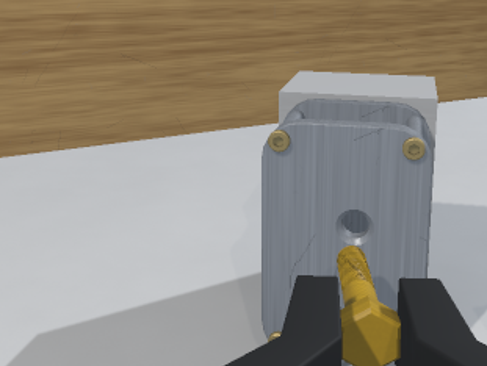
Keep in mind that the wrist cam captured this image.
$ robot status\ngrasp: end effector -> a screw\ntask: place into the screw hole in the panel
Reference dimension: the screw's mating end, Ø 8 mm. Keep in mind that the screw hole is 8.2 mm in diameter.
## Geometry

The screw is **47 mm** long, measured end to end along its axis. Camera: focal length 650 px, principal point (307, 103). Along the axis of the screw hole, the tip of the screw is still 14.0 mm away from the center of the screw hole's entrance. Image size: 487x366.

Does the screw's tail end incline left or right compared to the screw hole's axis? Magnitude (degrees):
9° right
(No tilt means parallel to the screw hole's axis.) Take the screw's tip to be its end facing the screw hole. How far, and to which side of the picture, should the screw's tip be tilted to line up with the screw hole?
9° to the right
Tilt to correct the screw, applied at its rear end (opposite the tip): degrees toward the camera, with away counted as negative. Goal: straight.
-7°
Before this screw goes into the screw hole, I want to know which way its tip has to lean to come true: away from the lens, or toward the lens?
Toward the lens
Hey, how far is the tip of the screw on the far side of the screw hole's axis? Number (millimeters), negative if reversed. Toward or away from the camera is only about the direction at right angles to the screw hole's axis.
3.0
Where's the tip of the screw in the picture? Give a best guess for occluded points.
(351, 258)
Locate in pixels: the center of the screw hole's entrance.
(354, 227)
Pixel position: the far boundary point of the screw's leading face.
(348, 272)
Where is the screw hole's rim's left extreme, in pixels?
(340, 224)
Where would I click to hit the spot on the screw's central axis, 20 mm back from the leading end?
(357, 288)
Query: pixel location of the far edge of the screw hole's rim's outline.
(351, 240)
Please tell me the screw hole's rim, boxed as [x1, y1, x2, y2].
[340, 214, 368, 240]
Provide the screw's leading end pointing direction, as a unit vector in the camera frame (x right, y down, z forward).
[-0.01, -0.12, 0.99]
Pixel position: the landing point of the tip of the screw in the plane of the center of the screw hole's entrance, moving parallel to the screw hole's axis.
(355, 237)
